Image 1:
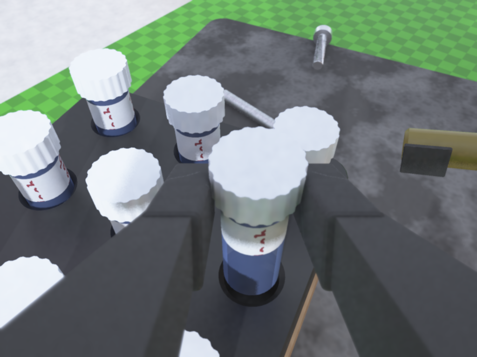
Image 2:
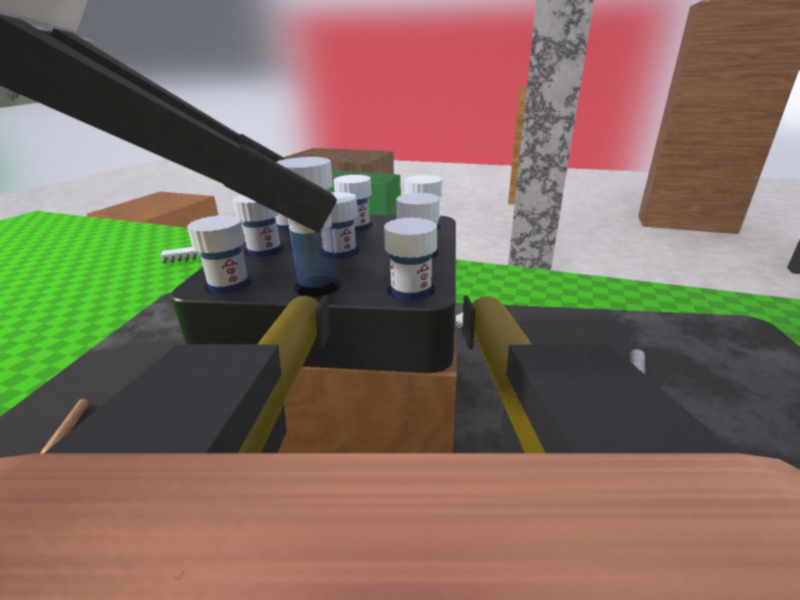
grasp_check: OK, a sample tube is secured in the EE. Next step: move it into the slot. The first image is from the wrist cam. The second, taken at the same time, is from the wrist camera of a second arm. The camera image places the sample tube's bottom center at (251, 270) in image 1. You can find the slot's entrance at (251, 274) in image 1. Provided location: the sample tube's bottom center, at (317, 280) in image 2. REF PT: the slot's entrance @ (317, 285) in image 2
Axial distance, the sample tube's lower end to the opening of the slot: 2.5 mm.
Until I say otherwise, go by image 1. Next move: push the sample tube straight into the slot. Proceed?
Yes. It's lined up and straight, so slide it straight in.

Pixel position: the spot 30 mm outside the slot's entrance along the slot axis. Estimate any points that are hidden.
(254, 221)

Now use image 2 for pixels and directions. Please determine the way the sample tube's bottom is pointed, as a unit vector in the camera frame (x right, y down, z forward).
[0.02, 0.88, 0.48]

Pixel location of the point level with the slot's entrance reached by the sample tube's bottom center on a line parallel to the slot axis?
(317, 285)

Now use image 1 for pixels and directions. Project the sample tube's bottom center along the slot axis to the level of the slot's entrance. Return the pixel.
(250, 274)
